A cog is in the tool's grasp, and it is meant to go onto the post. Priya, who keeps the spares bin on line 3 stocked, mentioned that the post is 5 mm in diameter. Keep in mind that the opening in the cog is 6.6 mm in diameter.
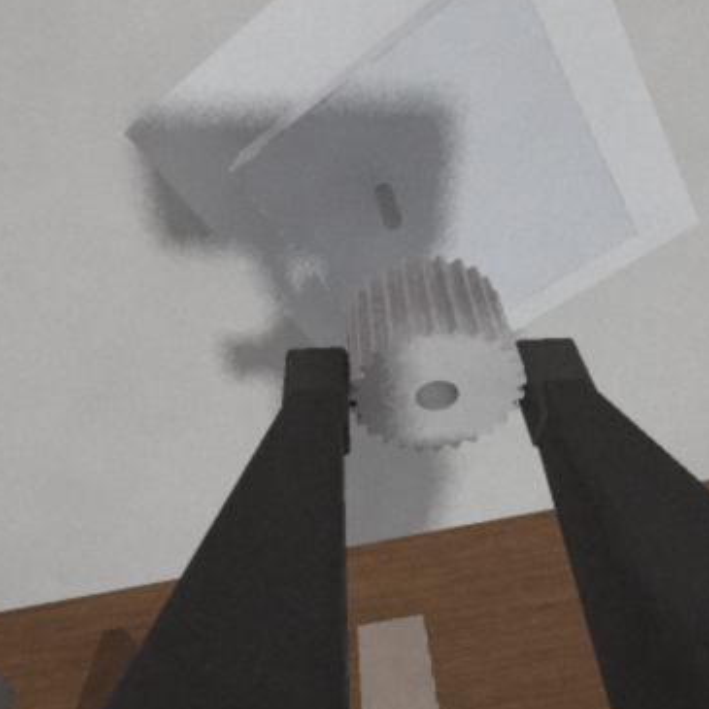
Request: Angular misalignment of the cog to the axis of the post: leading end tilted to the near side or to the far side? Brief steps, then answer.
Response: Leading end at (422, 319)
10 mm back along its center line: (430, 358)
If it were straight, that would be at (432, 349)
The difference has a component of 8.1 px to the far side
At about 5.16 px/mm, that's 8.1 / 5.16 = 1.6 mm
Its back end leans asin(1.6 / 10) = 9° that way, so its leading end points to the near side
Final answer: near side

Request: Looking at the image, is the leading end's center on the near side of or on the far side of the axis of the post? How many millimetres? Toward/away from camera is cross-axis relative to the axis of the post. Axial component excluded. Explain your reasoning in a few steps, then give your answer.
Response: Leading end at (422, 319), post at (392, 220)
Gap along the axis ≈ 46.2 mm
Pushed straight on, it lands at (395, 227)
Its miss has a component of 7.7 px to the far side
Scale that way ≈ 3.94 px/mm
Offset = 7.7 / 3.94 = 2.0 mm
Final answer: far side, 2.0 mm

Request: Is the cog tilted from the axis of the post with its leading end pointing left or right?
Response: right

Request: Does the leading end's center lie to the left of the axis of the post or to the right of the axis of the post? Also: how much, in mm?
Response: right, 0.2 mm

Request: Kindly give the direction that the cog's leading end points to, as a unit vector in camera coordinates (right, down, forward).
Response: [-0.04, -0.67, 0.74]

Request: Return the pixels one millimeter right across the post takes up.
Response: 4.2

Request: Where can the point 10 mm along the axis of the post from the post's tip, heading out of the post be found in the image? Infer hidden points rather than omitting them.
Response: (396, 235)

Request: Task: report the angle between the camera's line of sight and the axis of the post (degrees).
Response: 20°

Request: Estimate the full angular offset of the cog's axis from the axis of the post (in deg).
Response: 10°
